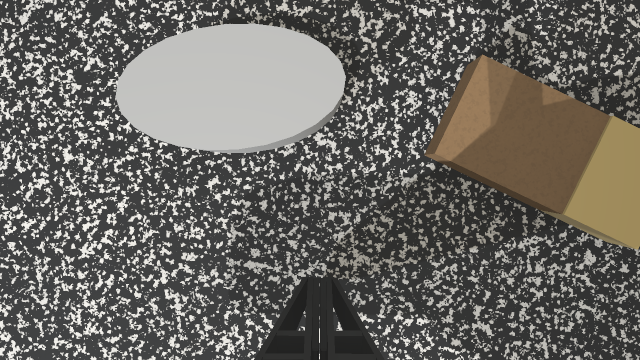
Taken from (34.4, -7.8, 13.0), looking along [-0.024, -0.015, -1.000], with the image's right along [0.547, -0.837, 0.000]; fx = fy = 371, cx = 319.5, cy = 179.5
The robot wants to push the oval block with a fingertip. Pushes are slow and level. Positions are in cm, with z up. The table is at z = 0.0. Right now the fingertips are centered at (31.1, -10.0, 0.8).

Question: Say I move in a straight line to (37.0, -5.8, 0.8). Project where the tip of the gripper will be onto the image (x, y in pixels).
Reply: (309, 67)

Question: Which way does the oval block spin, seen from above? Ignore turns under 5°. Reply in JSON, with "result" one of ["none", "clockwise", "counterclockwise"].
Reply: {"result": "counterclockwise"}
